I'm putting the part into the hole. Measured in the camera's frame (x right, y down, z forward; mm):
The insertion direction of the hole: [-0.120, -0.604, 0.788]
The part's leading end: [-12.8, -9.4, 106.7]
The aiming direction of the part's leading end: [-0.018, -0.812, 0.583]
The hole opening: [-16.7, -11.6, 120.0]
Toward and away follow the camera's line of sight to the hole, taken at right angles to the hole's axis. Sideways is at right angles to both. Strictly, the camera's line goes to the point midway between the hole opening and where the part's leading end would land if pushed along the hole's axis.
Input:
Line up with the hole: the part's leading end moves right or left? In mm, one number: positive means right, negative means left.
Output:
-2.1
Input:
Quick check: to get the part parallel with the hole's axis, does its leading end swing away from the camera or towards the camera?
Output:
away
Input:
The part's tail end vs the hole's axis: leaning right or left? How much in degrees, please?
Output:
left, 4.7°
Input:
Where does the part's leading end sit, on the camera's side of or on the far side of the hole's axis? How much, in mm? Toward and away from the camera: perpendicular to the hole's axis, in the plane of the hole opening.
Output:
camera's side, 6.5 mm
